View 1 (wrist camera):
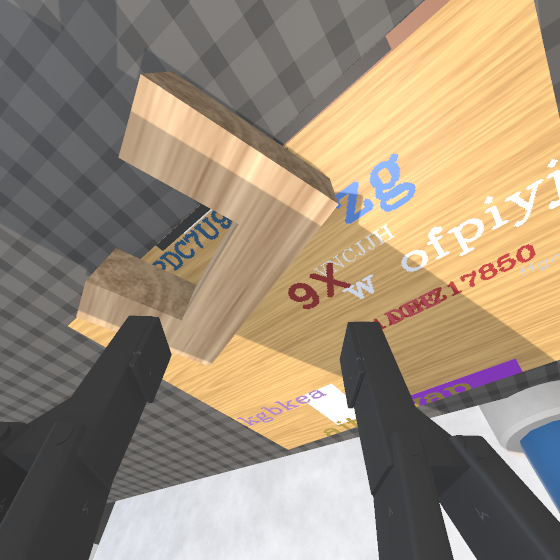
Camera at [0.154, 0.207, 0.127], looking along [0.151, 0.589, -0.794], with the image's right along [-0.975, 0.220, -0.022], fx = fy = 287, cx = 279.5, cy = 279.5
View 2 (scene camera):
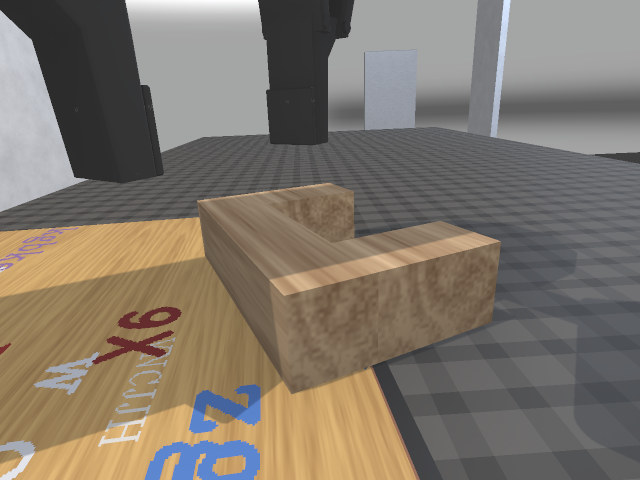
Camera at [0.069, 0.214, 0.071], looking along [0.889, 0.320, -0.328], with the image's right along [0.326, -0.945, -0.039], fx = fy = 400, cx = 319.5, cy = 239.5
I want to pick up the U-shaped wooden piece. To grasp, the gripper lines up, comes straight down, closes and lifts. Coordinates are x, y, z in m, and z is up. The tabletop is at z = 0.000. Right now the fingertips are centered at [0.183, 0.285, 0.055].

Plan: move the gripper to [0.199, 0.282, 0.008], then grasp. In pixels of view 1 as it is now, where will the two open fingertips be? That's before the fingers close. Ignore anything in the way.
[166, 265] and [296, 268]

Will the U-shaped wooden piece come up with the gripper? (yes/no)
no
